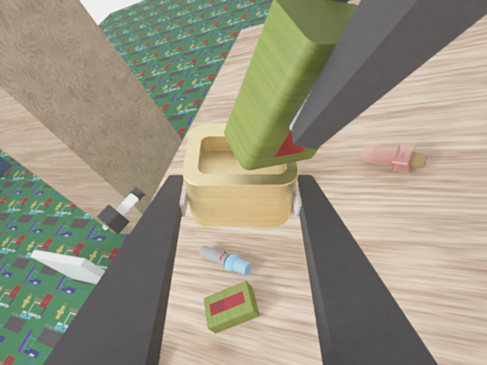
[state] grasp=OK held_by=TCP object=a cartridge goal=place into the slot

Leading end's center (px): x=269, y=143
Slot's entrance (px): x=242, y=154
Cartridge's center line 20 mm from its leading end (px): x=294, y=100
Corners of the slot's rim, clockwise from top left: x=201, y=136, x=282, y=136, x=287, y=174, x=196, y=174
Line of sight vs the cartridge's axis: 48°
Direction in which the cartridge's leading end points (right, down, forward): [-0.30, 0.56, 0.77]
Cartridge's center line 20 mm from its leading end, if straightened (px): x=274, y=94
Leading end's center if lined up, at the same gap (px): x=242, y=138
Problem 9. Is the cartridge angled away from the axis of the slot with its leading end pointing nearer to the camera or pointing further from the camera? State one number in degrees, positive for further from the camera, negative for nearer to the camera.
3
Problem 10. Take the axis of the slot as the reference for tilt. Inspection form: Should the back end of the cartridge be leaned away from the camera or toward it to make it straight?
The back end should be leaned 3° away from the camera.
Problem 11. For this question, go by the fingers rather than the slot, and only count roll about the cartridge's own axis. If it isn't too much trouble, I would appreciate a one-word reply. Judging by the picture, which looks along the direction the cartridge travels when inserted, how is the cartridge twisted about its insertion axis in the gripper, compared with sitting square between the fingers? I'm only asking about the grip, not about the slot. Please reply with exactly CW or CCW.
CCW
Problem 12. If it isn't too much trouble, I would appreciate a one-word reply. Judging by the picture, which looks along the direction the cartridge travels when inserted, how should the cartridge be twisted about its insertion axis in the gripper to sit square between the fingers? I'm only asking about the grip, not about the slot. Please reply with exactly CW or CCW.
CW
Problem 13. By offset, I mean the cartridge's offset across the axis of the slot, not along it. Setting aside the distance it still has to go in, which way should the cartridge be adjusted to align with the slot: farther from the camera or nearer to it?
Farther
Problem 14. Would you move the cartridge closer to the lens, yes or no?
No
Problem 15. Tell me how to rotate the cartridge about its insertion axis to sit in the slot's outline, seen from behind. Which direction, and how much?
Clockwise, 26 degrees
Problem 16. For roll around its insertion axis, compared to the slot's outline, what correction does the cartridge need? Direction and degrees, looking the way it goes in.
Clockwise 26°
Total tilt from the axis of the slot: 18°
